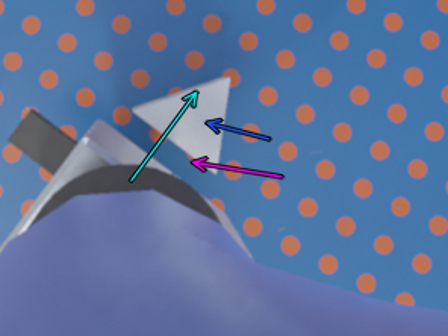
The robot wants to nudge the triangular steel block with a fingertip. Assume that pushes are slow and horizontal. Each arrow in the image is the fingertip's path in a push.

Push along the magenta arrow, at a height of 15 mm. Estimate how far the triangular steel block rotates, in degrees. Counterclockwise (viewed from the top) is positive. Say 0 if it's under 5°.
-34
